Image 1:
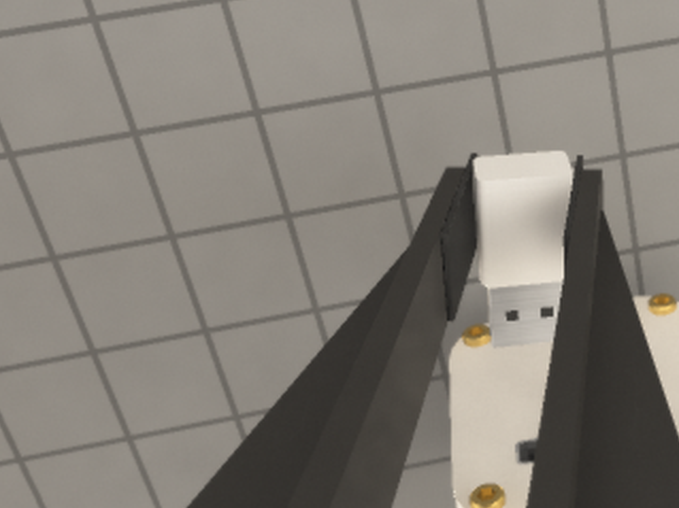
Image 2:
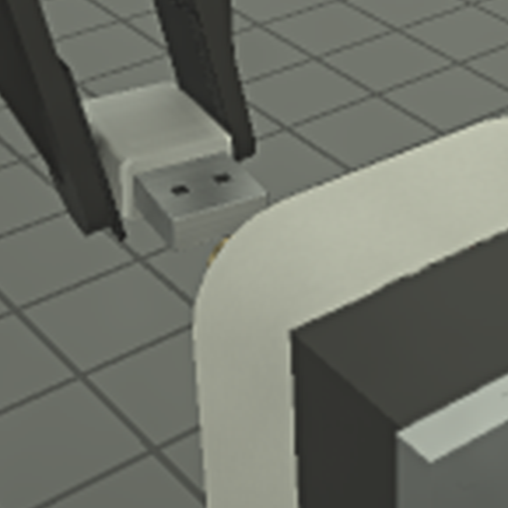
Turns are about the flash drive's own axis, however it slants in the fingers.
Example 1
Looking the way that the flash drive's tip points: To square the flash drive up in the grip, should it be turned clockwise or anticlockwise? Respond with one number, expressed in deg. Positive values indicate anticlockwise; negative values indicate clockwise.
-13
